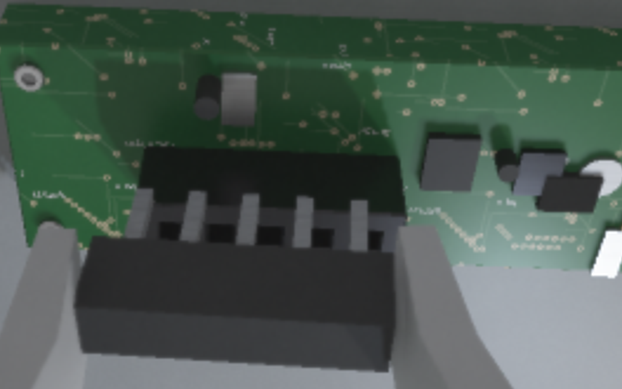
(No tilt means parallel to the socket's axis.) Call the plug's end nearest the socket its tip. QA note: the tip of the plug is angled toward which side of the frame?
Right
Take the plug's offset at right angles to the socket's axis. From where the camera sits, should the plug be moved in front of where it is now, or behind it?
behind
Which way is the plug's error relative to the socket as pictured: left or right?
Left
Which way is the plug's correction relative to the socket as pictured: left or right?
Right
